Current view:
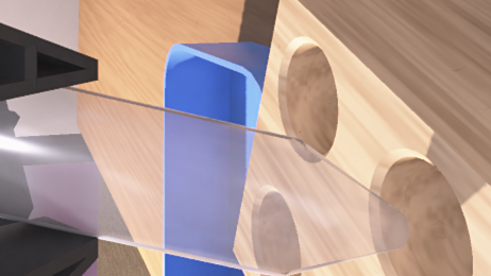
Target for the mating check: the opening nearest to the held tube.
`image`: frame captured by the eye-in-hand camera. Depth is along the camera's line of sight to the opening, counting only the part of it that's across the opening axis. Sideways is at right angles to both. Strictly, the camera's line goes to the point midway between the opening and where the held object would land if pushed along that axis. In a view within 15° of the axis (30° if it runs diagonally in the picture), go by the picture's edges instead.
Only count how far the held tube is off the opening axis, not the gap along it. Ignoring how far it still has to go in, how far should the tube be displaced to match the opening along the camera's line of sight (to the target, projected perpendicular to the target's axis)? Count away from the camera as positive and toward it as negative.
-1.3 mm
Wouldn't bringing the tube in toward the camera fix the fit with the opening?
Yes
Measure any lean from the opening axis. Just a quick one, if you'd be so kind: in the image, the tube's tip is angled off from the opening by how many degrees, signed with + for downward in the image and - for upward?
+16°
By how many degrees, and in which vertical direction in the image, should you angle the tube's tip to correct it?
16° up
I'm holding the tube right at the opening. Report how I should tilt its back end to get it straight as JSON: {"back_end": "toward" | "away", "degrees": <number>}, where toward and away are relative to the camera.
{"back_end": "toward", "degrees": 3}
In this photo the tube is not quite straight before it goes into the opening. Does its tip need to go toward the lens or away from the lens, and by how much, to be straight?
Away from the lens, 3°
